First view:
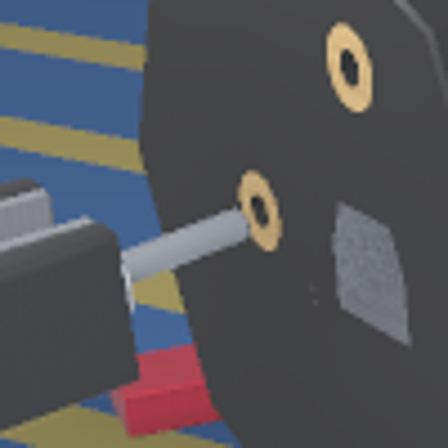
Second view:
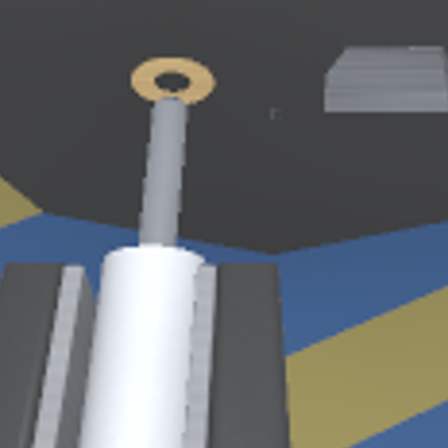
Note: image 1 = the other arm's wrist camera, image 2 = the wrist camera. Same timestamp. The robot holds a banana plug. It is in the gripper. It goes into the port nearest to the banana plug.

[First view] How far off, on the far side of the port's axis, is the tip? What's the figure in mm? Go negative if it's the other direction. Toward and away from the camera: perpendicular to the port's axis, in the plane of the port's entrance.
0.4
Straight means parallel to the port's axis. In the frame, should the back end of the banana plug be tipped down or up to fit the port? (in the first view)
up
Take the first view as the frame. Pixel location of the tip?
(244, 222)
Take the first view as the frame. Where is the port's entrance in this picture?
(260, 211)
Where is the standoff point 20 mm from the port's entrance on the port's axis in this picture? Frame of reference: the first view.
(110, 253)
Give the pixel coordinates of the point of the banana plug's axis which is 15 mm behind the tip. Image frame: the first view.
(134, 264)
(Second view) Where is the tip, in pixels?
(171, 102)
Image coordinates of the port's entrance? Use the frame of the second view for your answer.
(172, 81)
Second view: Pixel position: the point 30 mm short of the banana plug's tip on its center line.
(142, 397)
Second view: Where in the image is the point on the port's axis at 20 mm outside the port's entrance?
(154, 251)
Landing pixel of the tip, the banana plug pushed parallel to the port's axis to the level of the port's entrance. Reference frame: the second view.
(172, 85)
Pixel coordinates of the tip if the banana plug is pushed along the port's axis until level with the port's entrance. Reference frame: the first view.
(260, 217)
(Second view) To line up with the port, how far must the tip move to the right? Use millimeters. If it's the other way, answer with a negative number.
-0.1
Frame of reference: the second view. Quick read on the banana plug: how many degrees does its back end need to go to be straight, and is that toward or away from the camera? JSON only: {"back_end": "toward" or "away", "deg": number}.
{"back_end": "toward", "deg": 6}
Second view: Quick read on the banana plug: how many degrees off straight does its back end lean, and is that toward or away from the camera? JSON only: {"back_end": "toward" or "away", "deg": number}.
{"back_end": "away", "deg": 6}
